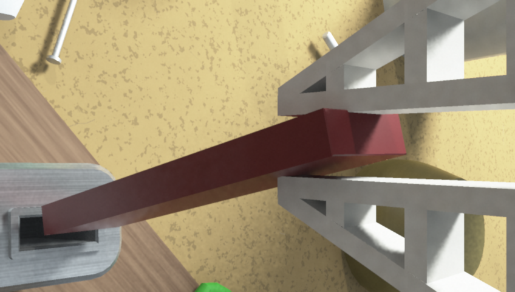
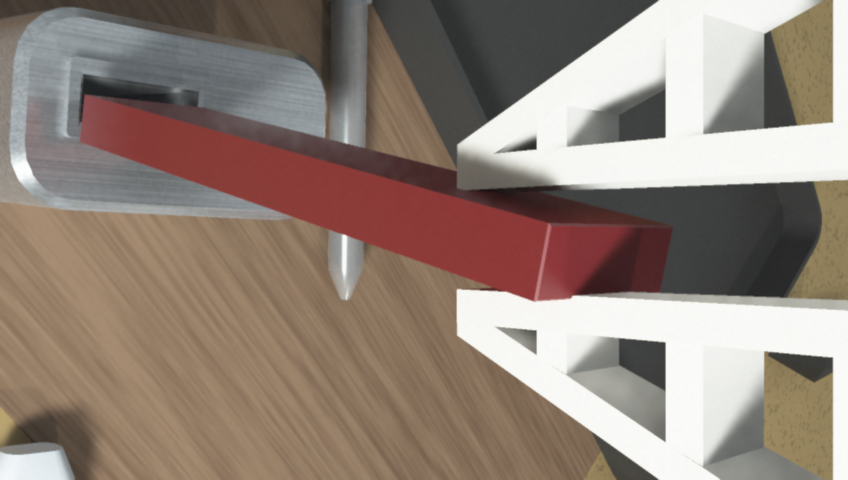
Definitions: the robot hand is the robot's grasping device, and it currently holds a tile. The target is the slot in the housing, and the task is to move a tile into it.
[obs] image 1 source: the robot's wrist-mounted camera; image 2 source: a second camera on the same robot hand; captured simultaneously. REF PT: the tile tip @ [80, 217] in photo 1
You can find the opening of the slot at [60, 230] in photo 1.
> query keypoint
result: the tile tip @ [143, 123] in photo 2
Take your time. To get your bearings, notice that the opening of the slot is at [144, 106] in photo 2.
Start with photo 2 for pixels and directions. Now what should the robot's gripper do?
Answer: Swing the tile's back end 8.5 deg toward the top of the picture, pivoting on its tip. Move the tile 3 mm toward the top of the picture and 3 mm to the far side. Then push it straight in.
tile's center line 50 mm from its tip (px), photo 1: [209, 179]
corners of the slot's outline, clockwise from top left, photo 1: [20, 217], [96, 213], [96, 241], [21, 248]
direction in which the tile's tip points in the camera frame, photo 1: [-0.70, 0.23, 0.68]
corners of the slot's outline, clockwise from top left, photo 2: [85, 73], [201, 91], [198, 135], [82, 122]
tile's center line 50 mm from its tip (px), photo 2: [351, 185]
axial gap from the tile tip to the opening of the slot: 5 mm
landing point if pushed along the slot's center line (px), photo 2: [127, 123]
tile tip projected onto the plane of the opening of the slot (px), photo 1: [70, 217]

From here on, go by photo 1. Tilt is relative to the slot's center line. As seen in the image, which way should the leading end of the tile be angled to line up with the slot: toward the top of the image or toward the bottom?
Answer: top

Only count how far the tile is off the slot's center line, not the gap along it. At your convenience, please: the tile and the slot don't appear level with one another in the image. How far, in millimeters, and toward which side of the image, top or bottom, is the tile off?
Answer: Toward the top, 3 mm
